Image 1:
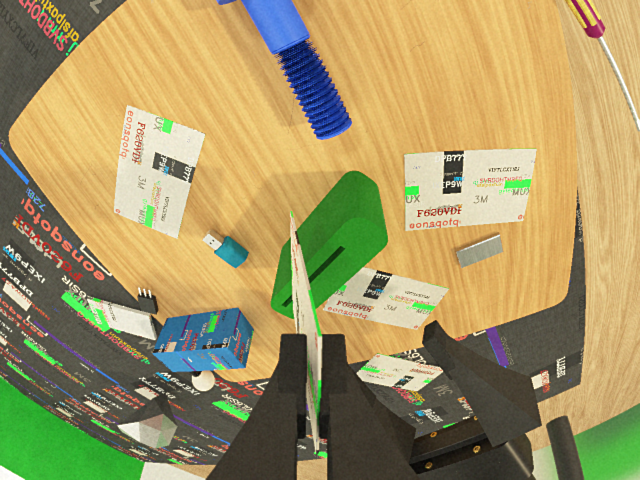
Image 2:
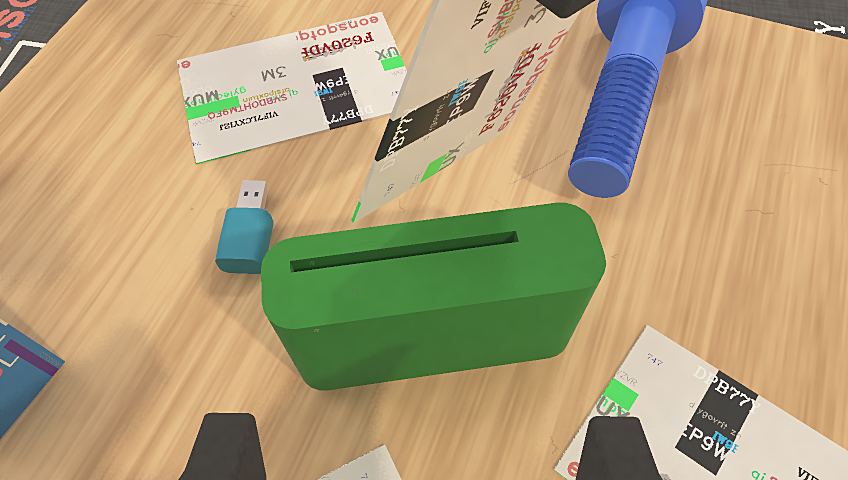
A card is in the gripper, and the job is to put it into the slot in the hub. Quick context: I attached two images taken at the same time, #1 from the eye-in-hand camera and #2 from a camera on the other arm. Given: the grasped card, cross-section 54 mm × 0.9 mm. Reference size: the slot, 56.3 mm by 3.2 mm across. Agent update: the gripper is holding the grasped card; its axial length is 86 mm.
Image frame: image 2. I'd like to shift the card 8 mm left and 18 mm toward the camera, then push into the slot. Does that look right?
No. Swing the card's rear end 18° left, pivoting on its leading end. Roll it 34° clockwise, as seen from its rear end. Then make that move, and guide it straight in.
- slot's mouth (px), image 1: [310, 279]
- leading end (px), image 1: [292, 263]
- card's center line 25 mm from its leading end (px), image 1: [297, 291]
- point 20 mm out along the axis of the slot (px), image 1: [307, 307]
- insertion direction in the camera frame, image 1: [0.06, -0.63, 0.78]
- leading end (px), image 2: [434, 172]
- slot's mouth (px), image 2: [404, 251]
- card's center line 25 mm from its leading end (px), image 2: [469, 105]
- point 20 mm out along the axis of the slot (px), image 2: [401, 207]
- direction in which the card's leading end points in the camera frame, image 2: [-0.28, 0.49, 0.83]
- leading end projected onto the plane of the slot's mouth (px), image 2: [434, 189]
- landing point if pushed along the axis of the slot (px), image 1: [294, 253]
